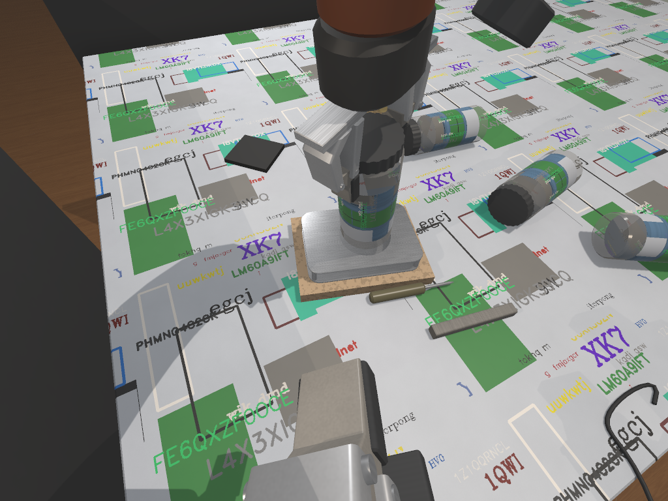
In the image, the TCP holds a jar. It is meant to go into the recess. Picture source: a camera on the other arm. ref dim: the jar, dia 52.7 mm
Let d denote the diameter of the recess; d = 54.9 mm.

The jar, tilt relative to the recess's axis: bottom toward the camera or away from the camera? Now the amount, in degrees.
Away, 8.8°

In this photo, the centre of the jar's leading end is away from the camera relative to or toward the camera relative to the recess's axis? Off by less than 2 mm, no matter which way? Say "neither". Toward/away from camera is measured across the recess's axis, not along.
neither

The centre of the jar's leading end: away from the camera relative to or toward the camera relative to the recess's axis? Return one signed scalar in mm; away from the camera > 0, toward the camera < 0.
1

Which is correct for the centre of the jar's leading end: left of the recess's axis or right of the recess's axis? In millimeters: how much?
0 mm

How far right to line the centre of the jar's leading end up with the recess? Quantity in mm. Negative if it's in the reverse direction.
0

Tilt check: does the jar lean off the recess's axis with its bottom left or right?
Right

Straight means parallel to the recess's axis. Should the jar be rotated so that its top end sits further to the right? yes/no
yes

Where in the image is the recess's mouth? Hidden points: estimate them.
[365, 234]

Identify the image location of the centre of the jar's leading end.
[365, 227]

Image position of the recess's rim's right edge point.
[390, 238]

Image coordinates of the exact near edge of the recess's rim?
[361, 255]

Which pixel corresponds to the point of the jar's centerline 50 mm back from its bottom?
[366, 198]

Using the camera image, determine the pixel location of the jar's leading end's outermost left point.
[343, 225]

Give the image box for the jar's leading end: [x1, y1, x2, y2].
[342, 208, 389, 248]

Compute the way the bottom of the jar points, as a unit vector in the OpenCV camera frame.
[0.08, 0.48, 0.88]

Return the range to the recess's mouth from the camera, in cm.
34.2 cm

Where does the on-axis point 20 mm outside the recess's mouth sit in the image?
[367, 222]

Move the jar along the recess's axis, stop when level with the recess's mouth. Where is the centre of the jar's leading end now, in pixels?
[364, 233]

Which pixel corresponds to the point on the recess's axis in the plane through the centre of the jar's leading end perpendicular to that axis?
[366, 228]
